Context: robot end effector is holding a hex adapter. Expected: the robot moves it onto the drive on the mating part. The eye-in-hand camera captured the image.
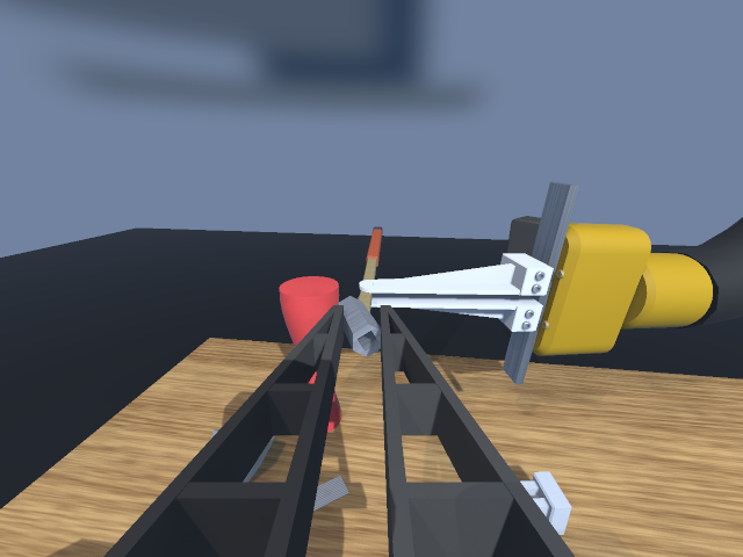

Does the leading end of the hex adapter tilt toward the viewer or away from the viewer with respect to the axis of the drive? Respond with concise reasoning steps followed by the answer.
Leading end at (349,308)
30 mm back along its center line: (363,333)
If it were straight, that would be at (341,341)
The difference has a component of 10.6 px toward the viewer
At about 1.99 px/mm, that's 10.6 / 1.99 = 5.3 mm
Its tail end leans asin(5.3 / 30) = 10° that way, so its leading end points away from the viewer
=> Away
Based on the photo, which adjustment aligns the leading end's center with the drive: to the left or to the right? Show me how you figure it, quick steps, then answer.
Leading end at (349,308), drive at (363,309)
Gap along the axis ≈ 2.5 mm
Pushed straight on, it lands at (350,306)
Its miss has a component of 13.7 px to the left
Scale that way ≈ 1.92 px/mm
Offset = 13.7 / 1.92 = 7.1 mm
=> Right
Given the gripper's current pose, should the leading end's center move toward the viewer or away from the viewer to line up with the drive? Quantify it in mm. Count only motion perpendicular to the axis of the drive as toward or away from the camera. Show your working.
Leading end at (349,308), drive at (363,309)
Gap along the axis ≈ 2.5 mm
Pushed straight on, it lands at (350,306)
Its miss has a component of 0.1 px toward the viewer
Scale that way ≈ 1.69 px/mm
Offset = 0.1 / 1.69 = 0.1 mm
=> Away, 0.1 mm
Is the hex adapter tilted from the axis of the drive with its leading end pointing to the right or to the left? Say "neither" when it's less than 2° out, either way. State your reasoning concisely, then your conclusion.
Leading end at (349,308)
30 mm back along its center line: (363,333)
If it were straight, that would be at (341,341)
The difference has a component of 20.3 px to the right
At about 2.34 px/mm, that's 20.3 / 2.34 = 8.7 mm
Its tail end leans asin(8.7 / 30) = 17° that way, so its leading end points to the left
=> Left
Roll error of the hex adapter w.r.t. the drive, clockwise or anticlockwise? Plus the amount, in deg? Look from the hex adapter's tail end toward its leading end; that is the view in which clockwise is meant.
Anticlockwise, 27°
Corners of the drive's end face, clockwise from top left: (357,304), (369,304), (369,315), (357,314)
